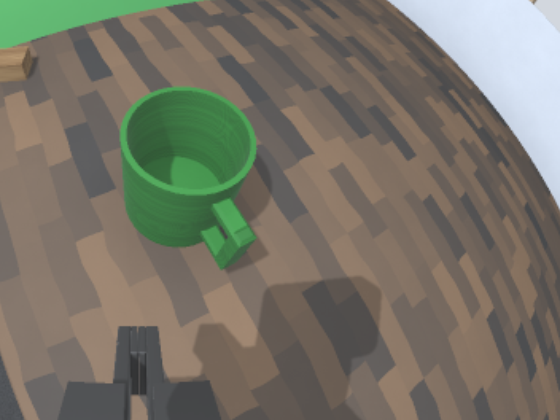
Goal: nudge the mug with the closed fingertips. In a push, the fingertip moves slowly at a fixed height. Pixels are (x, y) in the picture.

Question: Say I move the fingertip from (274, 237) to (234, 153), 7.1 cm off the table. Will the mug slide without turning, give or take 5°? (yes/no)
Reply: no
